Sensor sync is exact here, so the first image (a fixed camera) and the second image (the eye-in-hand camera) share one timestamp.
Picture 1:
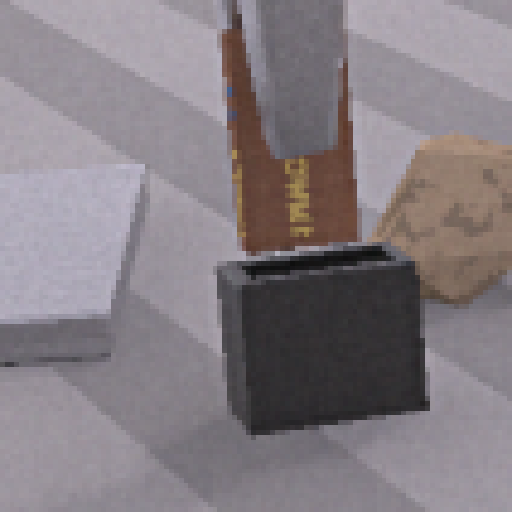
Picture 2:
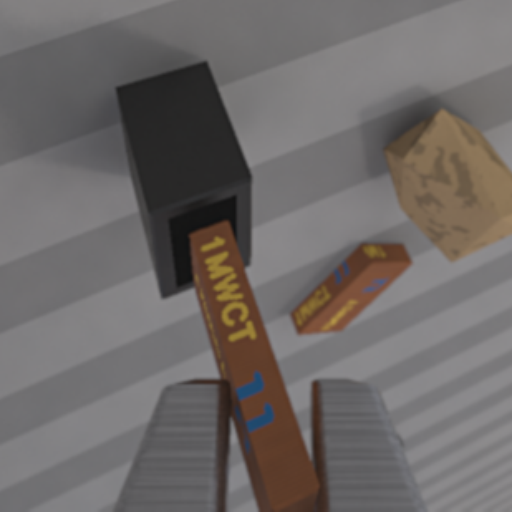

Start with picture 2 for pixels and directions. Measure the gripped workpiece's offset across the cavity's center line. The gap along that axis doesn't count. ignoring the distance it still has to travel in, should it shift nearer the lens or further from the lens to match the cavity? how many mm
further from the lens, 1.8 mm

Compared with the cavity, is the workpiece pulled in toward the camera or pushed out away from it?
Pulled in

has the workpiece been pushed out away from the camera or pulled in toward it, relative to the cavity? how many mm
pulled in toward the camera, 1.8 mm
